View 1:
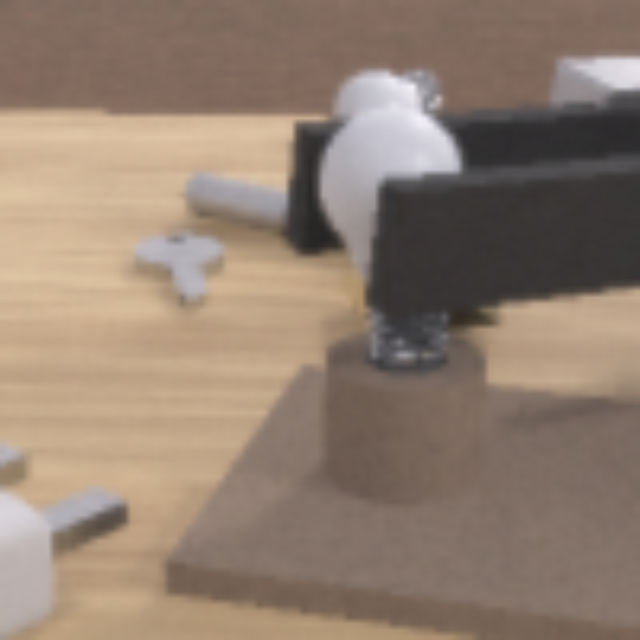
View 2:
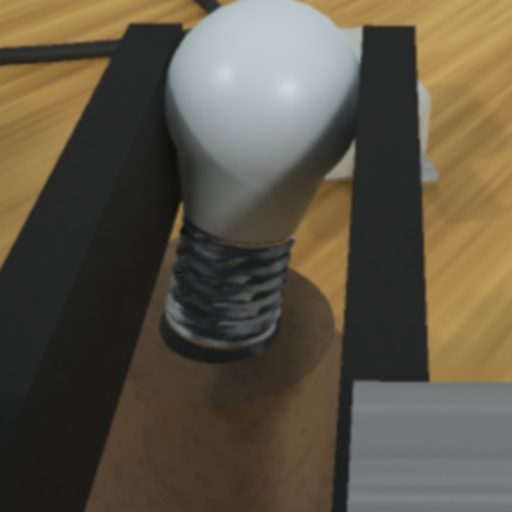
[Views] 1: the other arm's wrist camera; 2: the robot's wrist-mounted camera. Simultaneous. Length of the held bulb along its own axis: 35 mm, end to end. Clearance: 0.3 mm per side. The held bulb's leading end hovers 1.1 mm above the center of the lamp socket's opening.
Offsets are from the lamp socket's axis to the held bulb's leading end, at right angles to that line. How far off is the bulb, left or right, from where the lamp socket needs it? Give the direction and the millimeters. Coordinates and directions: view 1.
0.7 mm right
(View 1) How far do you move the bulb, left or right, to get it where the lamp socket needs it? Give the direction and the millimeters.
0.7 mm left
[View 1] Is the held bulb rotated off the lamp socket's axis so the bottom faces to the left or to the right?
Right
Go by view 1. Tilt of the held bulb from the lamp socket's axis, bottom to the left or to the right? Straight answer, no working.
Right
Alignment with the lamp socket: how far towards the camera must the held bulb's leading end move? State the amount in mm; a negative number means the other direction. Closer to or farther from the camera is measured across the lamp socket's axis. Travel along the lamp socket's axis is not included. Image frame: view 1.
0.5
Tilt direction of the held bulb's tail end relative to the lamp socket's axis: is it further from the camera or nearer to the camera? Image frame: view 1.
Further
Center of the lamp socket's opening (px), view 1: [406, 358]
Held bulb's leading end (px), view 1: [411, 350]
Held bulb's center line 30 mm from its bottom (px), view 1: [385, 143]
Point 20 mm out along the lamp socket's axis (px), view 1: [412, 224]
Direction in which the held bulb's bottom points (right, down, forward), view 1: [0.16, 0.86, 0.49]
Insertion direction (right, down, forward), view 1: [0.00, 0.83, 0.55]
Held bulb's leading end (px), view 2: [220, 319]
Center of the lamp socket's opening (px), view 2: [220, 322]
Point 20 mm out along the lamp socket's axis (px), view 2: [227, 152]
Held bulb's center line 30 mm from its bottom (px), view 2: [275, 46]
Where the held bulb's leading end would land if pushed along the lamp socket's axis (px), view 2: [220, 327]
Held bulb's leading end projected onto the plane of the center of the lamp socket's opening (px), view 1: [411, 357]
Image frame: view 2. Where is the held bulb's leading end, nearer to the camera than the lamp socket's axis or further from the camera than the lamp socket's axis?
Nearer
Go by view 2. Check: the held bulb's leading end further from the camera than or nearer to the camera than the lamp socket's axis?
Nearer
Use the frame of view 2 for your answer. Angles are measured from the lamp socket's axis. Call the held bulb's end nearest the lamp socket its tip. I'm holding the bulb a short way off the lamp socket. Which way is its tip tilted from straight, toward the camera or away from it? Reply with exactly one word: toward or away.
toward
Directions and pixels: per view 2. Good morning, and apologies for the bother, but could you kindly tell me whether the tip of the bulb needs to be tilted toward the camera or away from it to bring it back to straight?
Away
